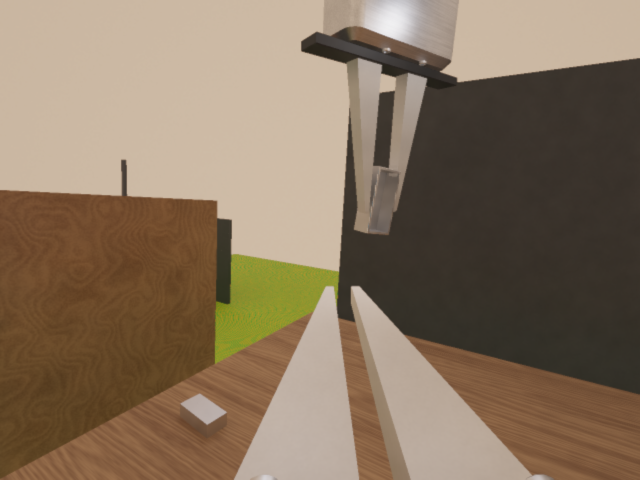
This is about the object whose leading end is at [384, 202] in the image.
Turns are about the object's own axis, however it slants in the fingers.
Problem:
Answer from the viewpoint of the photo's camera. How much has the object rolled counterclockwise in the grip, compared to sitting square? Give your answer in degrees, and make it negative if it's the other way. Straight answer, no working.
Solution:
-8.2
